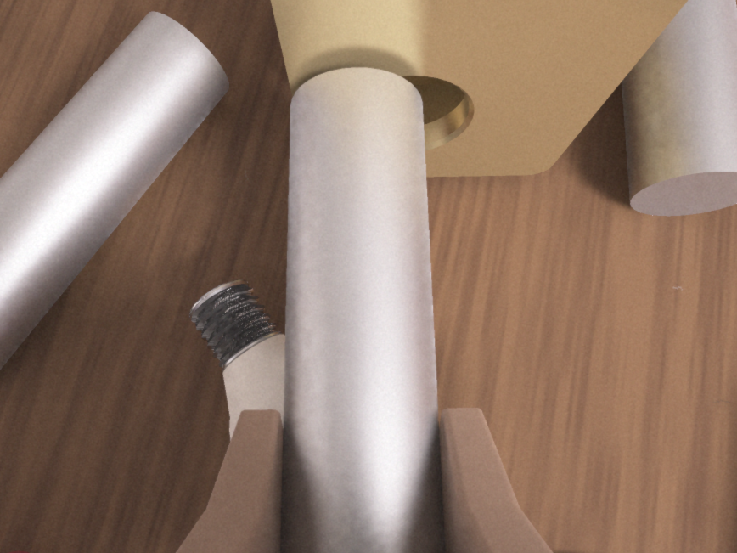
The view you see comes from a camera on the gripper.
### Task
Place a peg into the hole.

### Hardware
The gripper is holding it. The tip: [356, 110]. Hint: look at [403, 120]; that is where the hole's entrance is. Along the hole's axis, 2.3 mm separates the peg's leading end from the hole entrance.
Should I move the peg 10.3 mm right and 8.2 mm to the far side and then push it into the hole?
Yes. It's already straight, so go ahead.
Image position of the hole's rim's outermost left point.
[339, 123]
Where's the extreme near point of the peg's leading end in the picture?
[351, 67]
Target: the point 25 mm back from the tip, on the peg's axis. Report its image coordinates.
[357, 221]
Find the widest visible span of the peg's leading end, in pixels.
132
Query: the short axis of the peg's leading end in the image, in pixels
76
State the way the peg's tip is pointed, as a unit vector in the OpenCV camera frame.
[-0.01, -0.97, 0.24]
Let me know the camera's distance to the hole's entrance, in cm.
11.8 cm
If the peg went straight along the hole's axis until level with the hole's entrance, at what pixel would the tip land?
[356, 101]
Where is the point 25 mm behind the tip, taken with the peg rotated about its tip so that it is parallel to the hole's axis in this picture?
[357, 221]
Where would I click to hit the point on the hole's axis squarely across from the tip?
[403, 129]
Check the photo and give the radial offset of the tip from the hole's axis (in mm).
13.2
